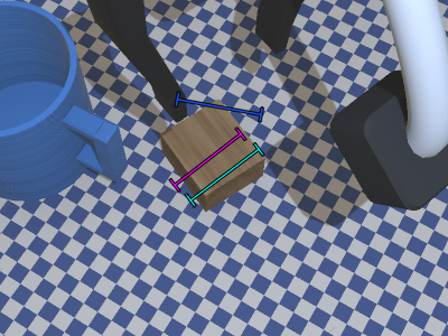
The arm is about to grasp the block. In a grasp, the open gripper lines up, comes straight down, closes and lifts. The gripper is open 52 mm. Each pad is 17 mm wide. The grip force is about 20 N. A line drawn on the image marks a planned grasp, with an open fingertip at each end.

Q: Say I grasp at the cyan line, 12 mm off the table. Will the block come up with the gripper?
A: Yes.
